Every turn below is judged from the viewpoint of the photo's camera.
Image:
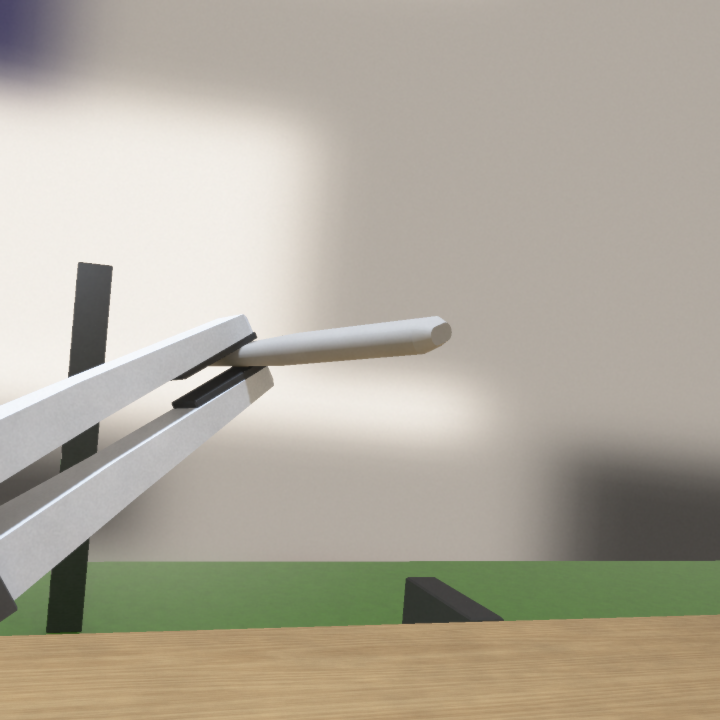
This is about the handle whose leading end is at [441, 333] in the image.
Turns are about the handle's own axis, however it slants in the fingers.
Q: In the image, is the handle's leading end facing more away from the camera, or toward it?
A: toward
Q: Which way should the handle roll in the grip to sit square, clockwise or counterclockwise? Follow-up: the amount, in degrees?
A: counterclockwise, 8°
